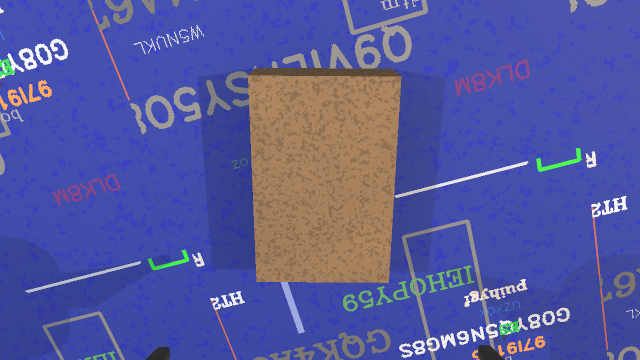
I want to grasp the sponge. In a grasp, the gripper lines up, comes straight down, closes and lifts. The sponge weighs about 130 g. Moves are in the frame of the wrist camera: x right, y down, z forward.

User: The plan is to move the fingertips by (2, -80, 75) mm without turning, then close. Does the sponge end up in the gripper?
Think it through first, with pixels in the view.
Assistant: Open fingertips: (229, 102) and (426, 100)
Their height above the table: 21 mm
Way in: clear.
The fingers overlap it by 6 mm from their tips.
Width at the pads: 62 mm
Once gripped, the pads press on it head-on.
Weight: about 130 g
Center of mass: (323, 176), 37 mm horizontally from the middle of where it's gripped
The pads can hold that.
Answer: Yes.
